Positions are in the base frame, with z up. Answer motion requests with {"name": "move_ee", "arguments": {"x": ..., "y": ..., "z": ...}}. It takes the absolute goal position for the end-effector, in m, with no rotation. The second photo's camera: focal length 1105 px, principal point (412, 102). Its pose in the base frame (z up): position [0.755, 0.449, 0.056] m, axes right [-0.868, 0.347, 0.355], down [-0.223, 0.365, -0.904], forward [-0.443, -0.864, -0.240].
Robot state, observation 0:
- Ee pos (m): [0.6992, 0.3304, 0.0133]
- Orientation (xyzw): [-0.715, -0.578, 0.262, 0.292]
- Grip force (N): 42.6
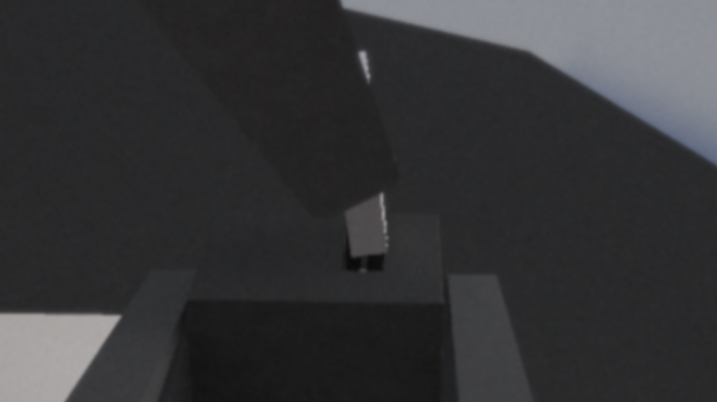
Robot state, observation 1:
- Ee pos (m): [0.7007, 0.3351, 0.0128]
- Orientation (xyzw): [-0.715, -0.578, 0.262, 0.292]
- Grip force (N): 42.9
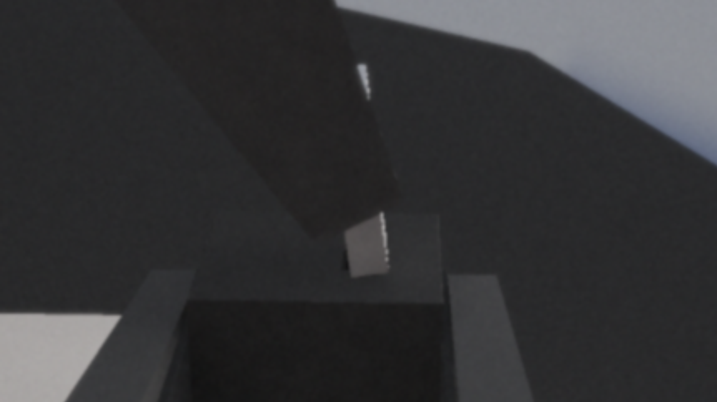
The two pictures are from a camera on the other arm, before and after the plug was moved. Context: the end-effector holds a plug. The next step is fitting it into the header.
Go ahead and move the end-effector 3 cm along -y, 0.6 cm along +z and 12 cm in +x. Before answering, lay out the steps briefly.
Now at [0.7007, 0.3351, 0.0128]
Move by [0.1200, -0.0300, 0.0060]
x: 0.7007 + 0.1200 = 0.8207
y: 0.3351 - 0.0300 = 0.3051
z: 0.0128 + 0.0060 = 0.0188
Answer: {"name": "move_ee", "arguments": {"x": 0.8207, "y": 0.3051, "z": 0.0188}}

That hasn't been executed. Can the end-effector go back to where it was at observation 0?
{"name": "move_ee", "arguments": {"x": 0.6992, "y": 0.3304, "z": 0.0133}}
